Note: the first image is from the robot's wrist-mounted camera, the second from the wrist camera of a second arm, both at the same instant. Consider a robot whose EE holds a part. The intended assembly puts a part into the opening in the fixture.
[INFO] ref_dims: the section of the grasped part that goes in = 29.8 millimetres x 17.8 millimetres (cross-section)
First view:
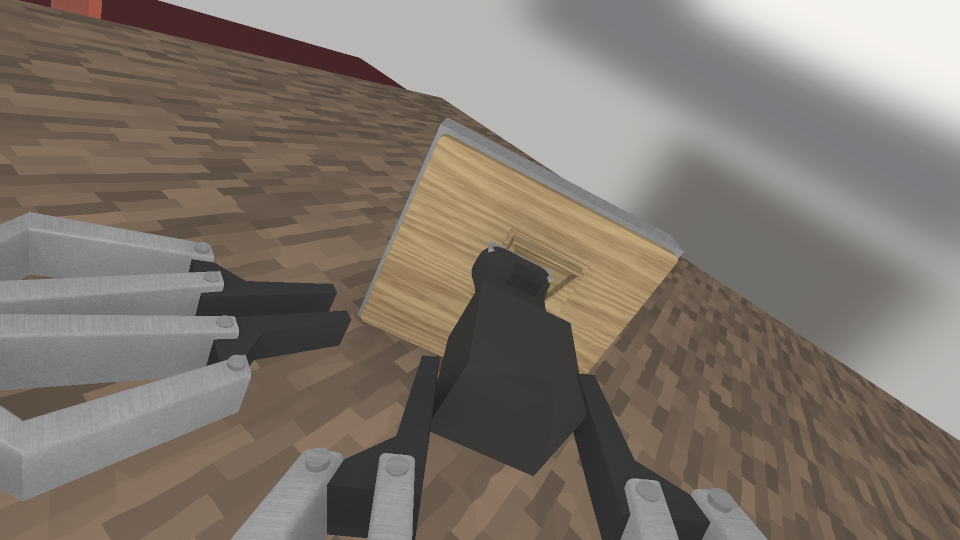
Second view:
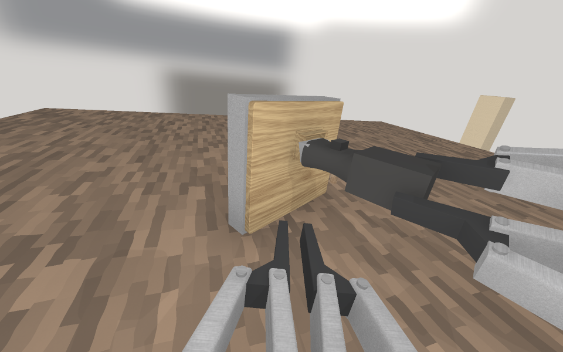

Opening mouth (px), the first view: (536, 278)
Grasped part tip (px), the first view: (511, 271)
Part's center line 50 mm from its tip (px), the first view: (507, 338)
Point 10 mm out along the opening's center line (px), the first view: (537, 289)
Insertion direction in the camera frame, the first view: [0.08, -0.45, 0.89]
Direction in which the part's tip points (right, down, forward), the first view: [0.08, -0.45, 0.89]
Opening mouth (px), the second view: (315, 145)
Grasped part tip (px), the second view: (308, 150)
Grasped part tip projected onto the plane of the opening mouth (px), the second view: (307, 149)
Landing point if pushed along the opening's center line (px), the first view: (511, 269)

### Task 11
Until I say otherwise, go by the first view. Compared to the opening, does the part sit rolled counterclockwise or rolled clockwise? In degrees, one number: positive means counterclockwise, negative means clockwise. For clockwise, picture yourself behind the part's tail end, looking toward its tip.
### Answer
-1

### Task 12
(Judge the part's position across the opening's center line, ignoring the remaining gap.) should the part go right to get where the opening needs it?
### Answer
yes

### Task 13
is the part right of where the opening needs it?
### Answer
no

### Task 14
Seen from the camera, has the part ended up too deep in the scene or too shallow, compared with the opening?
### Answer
Too shallow

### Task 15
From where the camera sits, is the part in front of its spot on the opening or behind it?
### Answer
in front

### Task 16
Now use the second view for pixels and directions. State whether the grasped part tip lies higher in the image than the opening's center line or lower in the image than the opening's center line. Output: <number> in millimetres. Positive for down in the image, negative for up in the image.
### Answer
5.2
